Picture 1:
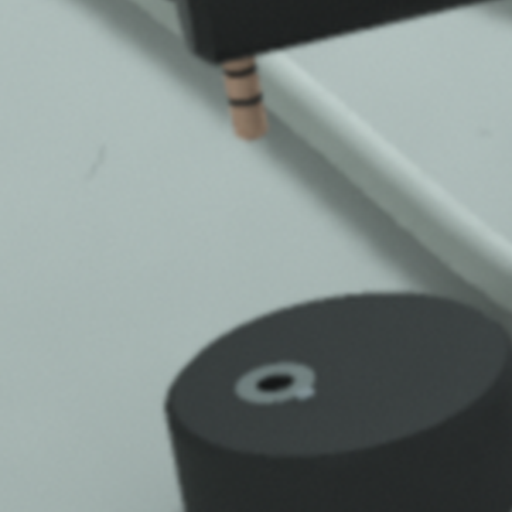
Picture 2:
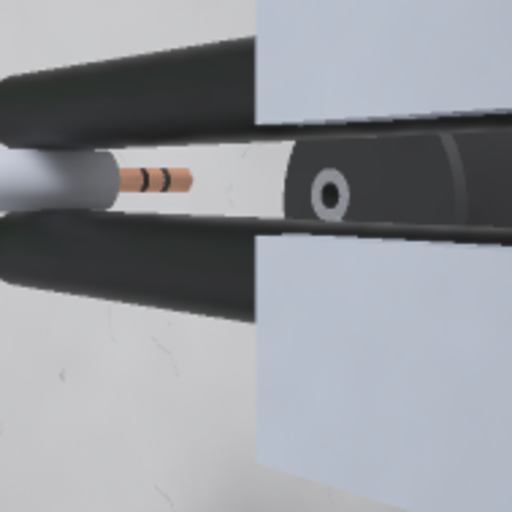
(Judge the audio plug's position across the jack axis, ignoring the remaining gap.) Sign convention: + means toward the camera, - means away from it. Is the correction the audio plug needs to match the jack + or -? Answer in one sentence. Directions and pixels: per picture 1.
The correction is +.
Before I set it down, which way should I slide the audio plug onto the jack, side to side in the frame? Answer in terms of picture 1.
Left
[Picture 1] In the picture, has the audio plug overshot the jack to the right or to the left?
It has overshot to the right.
